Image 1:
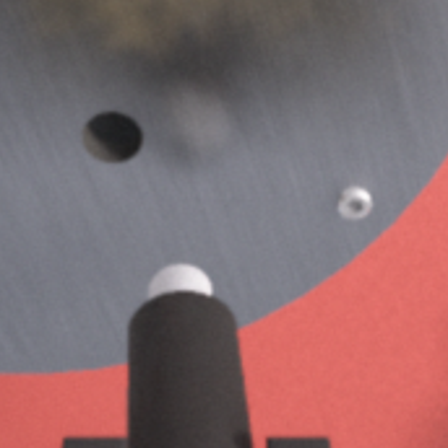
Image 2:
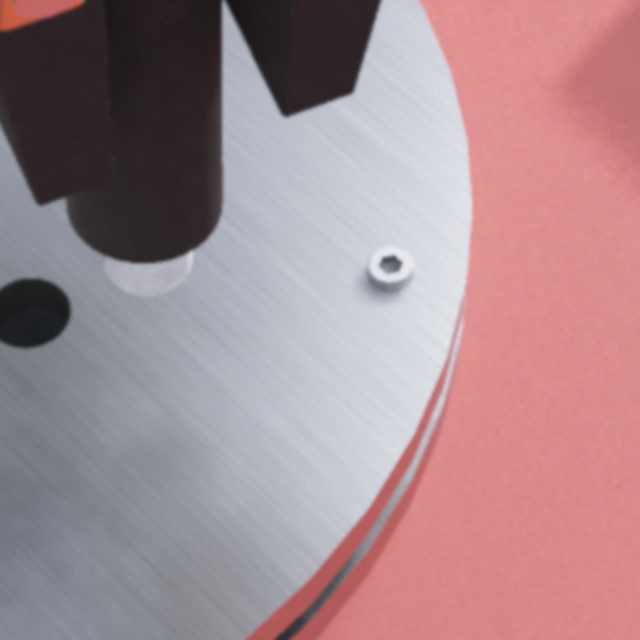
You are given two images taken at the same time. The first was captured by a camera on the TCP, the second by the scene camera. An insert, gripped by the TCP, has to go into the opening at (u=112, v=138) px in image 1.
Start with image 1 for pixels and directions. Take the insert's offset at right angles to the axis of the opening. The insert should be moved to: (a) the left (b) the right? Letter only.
a

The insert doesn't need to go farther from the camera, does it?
No, it doesn't.

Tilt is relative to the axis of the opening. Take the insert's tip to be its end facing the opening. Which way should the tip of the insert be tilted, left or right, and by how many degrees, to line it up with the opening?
Right, 3.3 degrees
